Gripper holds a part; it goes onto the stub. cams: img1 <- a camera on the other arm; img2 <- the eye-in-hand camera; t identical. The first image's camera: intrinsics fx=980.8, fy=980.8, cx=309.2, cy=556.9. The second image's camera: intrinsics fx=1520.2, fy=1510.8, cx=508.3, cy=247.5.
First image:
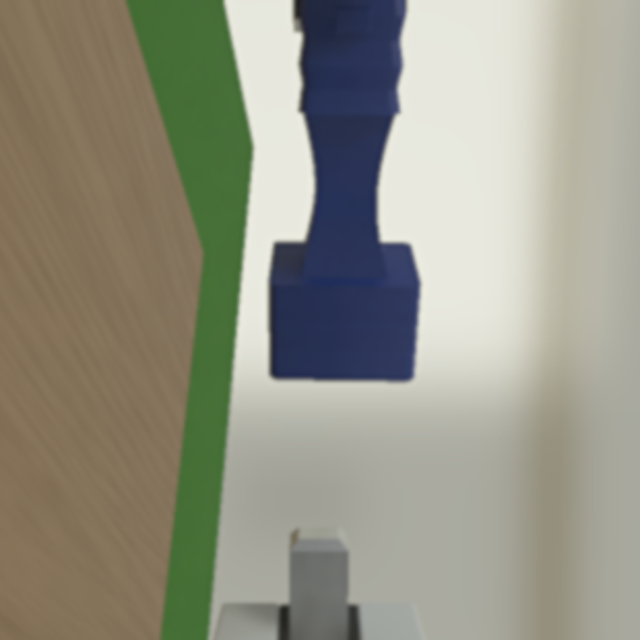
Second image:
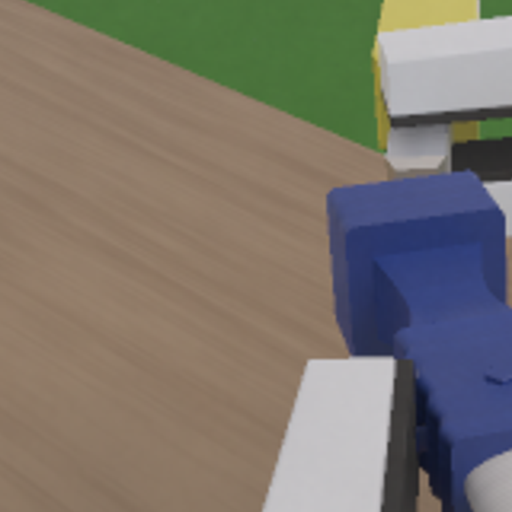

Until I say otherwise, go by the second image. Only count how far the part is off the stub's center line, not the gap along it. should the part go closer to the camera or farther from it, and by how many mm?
farther from the camera, 2.2 mm
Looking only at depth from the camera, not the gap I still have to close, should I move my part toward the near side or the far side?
Toward the far side.
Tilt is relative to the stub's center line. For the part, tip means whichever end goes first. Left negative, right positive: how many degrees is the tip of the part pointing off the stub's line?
-15°
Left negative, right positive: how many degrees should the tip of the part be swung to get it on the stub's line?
15°
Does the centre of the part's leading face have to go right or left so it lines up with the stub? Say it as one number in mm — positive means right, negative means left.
0.5
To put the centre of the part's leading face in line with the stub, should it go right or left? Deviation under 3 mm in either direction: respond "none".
none
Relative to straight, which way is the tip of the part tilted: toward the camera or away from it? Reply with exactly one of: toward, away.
away
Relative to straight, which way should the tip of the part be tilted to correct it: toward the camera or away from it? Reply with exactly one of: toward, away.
toward
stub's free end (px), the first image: [318, 533]
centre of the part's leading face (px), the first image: [340, 354]
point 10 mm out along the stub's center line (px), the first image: [319, 447]
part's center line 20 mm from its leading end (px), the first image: [346, 158]
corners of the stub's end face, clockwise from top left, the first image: [299, 527], [338, 527], [339, 539], [298, 539]
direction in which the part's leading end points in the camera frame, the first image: [-0.01, 0.83, 0.56]
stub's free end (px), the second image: [417, 188]
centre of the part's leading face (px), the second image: [405, 248]
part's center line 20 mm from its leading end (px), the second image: [456, 339]
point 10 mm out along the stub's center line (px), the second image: [413, 225]
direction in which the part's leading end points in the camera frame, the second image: [-0.28, -0.40, 0.87]
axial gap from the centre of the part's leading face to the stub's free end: 20.1 mm
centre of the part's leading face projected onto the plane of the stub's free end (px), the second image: [414, 169]
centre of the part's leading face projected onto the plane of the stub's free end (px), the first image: [338, 532]
